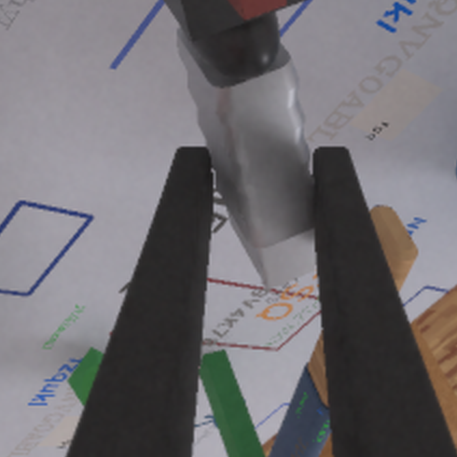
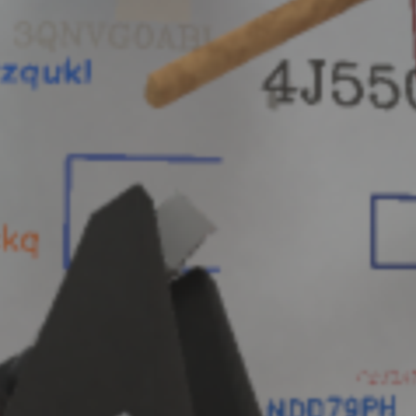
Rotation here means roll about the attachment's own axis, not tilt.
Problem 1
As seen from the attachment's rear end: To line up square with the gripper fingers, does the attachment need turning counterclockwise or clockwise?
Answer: clockwise
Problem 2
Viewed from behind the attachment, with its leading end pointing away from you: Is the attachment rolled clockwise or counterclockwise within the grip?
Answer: counterclockwise
